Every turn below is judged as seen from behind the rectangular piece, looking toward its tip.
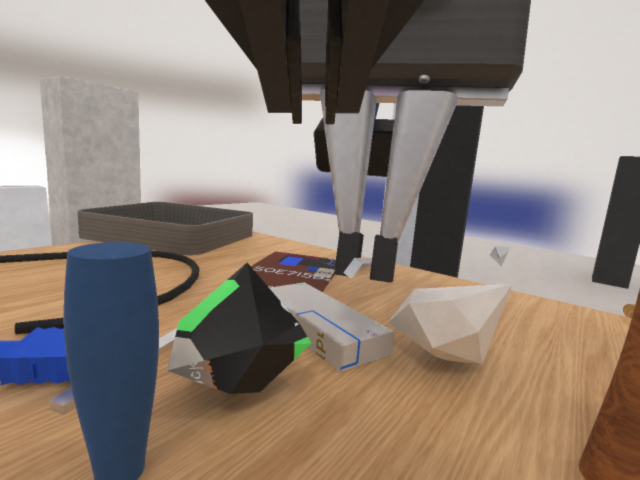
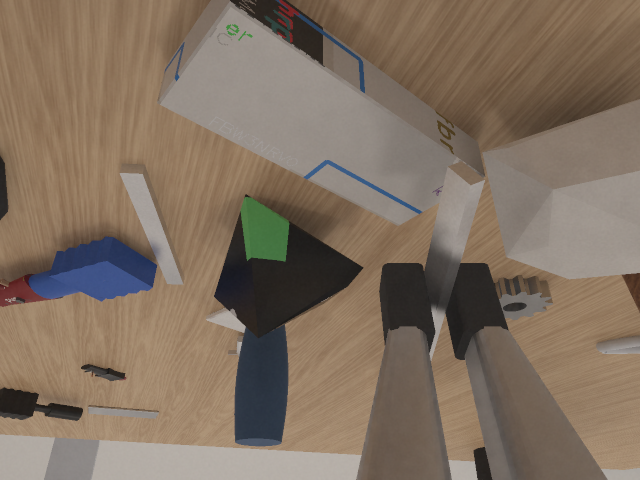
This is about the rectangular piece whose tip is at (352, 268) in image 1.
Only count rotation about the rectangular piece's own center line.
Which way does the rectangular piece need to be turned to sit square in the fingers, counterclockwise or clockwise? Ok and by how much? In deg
29° clockwise
